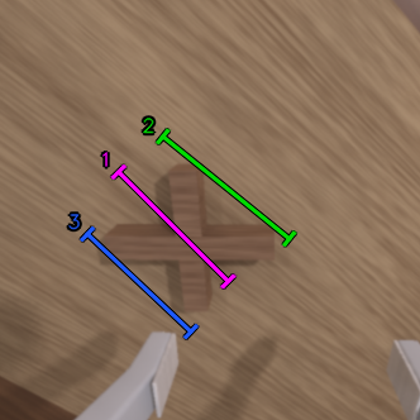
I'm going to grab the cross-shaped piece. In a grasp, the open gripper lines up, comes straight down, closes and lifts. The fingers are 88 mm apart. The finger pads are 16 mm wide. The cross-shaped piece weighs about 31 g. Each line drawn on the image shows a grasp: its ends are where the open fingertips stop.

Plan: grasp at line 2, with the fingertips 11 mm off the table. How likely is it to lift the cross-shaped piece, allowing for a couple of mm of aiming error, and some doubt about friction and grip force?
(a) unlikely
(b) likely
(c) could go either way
a
